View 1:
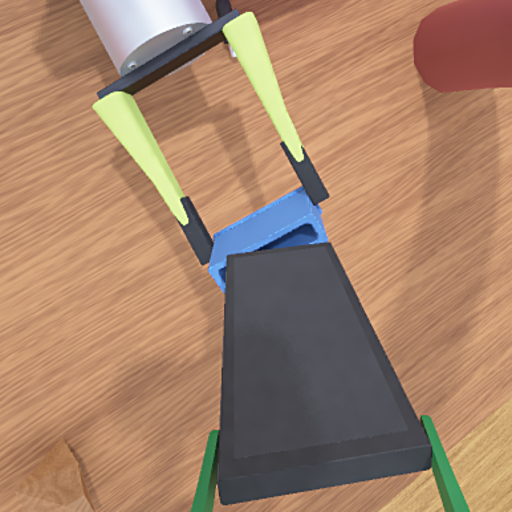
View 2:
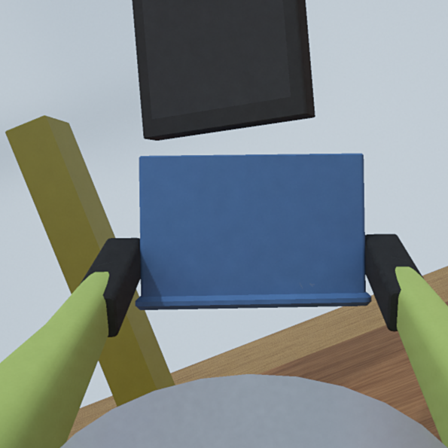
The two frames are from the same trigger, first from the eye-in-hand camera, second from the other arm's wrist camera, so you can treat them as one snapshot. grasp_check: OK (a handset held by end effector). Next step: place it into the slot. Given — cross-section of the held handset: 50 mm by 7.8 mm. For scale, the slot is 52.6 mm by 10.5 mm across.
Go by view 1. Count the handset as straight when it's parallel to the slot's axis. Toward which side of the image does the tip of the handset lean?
Left
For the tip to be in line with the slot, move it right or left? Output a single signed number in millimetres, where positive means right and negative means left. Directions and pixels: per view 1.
-5.8
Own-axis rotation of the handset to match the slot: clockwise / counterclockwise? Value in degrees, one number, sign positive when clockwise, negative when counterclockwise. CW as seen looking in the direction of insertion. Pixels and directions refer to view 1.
-24
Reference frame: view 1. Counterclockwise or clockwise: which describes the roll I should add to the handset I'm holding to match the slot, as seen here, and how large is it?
Counterclockwise, 24°.
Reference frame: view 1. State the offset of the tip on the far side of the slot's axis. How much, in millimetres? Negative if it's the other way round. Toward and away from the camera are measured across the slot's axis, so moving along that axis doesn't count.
-3.8
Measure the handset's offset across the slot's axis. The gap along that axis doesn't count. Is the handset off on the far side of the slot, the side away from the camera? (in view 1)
No
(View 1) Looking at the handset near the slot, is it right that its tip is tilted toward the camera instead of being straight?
No
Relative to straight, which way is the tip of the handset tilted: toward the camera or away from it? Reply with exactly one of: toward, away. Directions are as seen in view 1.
away
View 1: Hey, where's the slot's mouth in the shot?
x=267, y=255
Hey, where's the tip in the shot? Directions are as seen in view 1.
x=279, y=255
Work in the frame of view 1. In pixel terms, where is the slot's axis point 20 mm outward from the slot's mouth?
x=268, y=275
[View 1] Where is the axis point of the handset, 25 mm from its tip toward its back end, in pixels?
x=285, y=280
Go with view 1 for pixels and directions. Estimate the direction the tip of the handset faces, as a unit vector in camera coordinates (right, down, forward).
[-0.12, -0.29, 0.95]
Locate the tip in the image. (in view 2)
x=226, y=128
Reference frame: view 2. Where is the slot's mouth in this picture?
x=252, y=157
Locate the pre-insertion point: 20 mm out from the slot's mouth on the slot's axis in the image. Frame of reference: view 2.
x=250, y=85
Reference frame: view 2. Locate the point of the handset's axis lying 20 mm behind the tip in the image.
x=220, y=56
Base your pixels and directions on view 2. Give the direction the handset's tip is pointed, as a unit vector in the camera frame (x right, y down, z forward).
[0.08, 1.00, 0.00]
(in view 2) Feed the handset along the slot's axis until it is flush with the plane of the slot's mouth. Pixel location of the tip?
x=226, y=157
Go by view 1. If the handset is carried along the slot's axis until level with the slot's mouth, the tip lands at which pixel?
x=279, y=247
